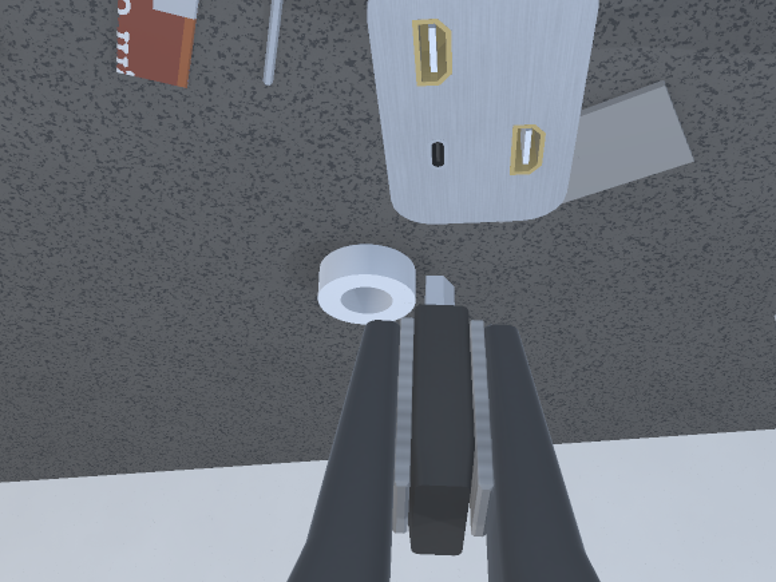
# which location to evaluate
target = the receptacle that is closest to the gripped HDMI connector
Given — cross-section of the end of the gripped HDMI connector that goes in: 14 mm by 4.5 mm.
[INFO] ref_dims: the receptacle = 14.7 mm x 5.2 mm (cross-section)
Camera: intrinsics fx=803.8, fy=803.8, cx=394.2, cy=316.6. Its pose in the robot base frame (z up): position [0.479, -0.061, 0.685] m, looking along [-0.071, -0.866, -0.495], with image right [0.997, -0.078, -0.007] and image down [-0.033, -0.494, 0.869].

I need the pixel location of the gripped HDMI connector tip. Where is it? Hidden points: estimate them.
[438, 307]
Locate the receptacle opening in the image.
[433, 53]
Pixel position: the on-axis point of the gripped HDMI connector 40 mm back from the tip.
[439, 520]
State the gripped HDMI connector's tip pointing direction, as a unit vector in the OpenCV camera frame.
[0.04, -0.68, 0.73]
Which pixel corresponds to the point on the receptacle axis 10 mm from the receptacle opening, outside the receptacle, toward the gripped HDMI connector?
[434, 90]
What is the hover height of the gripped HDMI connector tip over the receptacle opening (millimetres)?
58.4 mm
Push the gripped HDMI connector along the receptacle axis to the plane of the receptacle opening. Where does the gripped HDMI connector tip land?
[432, 54]
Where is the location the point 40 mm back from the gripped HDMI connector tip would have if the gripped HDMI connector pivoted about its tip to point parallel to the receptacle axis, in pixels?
[444, 557]
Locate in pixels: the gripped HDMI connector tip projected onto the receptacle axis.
[439, 306]
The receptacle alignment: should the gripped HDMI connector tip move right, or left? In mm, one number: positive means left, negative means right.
-0.2
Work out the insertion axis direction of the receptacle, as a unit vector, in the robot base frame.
[0.00, 0.00, -1.00]
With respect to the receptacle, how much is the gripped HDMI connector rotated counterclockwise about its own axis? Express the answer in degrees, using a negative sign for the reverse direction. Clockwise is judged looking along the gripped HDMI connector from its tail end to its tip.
-5
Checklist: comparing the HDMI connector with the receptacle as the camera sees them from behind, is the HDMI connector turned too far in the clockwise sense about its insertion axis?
Yes
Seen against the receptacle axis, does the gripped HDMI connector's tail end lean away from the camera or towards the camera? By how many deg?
Towards, 17°
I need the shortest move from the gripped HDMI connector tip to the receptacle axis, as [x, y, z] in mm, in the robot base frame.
[0.2, 0.2, 0.0]
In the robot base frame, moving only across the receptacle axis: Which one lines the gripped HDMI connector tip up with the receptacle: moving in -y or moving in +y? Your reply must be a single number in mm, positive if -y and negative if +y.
-0.2
